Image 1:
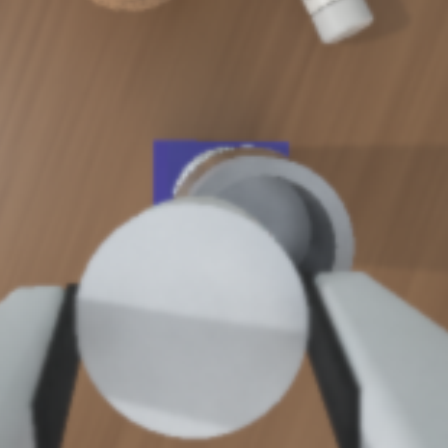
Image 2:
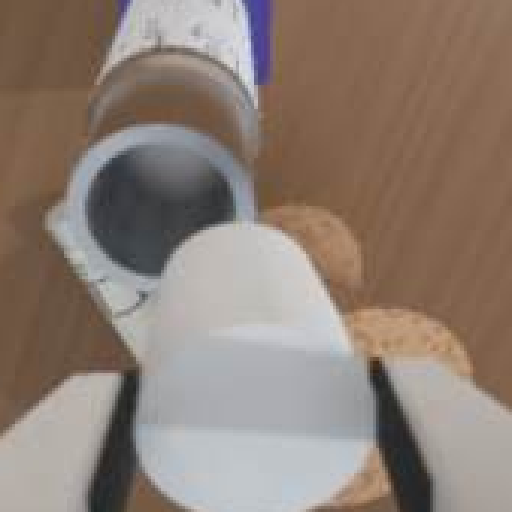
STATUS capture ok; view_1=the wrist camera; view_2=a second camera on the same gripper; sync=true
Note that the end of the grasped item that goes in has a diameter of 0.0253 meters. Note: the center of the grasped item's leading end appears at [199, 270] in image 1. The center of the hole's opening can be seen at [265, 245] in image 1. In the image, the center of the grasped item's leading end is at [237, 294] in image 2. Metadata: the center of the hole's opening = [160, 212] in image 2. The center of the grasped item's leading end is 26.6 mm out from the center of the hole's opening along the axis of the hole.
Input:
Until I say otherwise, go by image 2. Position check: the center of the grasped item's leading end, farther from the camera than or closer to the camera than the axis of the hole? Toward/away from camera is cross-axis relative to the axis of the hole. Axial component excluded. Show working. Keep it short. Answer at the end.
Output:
Leading end at [237, 294], hole at [160, 212]
Gap along the axis ≈ 26.6 mm
Pushed straight in, it lands at [235, 209]
Its miss has a component of 8.0 px closer to the camera
Scale that way ≈ 5.23 px/mm
Offset = 8.0 / 5.23 = 1.5 mm
Answer: closer

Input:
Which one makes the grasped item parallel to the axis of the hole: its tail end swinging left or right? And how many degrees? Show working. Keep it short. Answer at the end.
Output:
Leading end at [237, 294]
20 mm back along its center line: [249, 378]
If it were straight, that would be at [240, 384]
The difference has a component of 8.6 px right
At about 8.3 px/mm, that's 8.6 / 8.3 = 1.0 mm
Its tail end leans asin(1.0 / 20) = 3° that way, so its leading end points left
Answer: left, 3 degrees

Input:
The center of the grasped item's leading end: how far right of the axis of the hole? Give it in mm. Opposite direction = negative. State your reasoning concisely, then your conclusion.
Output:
Leading end at [237, 294], hole at [160, 212]
Gap along the axis ≈ 26.6 mm
Pushed straight in, it lands at [235, 209]
Its miss has a component of 74.2 px right
Scale that way ≈ 5.88 px/mm
Offset = 74.2 / 5.88 = 12.6 mm
Answer: 12.6

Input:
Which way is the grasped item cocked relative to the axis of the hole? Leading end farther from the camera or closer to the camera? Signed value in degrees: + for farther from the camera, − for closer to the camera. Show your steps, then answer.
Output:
Leading end at [237, 294]
20 mm back along its center line: [249, 378]
If it were straight, that would be at [240, 384]
The difference has a component of 6.8 px closer to the camera
At about 6.71 px/mm, that's 6.8 / 6.71 = 1.0 mm
Its tail end leans asin(1.0 / 20) = 3° that way, so its leading end points farther from the camera
Answer: 3
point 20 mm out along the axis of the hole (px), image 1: [278, 260]
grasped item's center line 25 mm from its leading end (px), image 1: [192, 311]
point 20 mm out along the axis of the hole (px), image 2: [151, 274]
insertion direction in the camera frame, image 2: [-0.01, -0.43, 0.91]
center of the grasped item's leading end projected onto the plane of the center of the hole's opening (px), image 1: [196, 249]

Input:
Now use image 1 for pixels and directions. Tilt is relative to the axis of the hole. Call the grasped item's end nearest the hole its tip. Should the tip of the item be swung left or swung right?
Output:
It should be swung left.

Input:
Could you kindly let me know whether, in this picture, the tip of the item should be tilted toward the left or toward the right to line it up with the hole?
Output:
The tip should be tilted toward the left.
